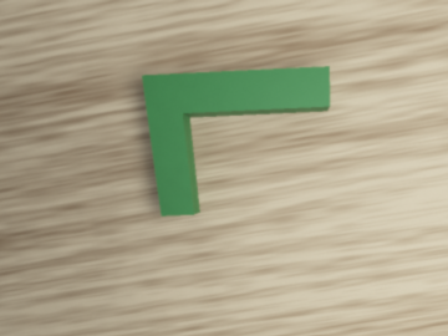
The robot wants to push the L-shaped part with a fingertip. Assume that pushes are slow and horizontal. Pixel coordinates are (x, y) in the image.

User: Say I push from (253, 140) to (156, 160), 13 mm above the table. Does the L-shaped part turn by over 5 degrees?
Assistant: Yes.
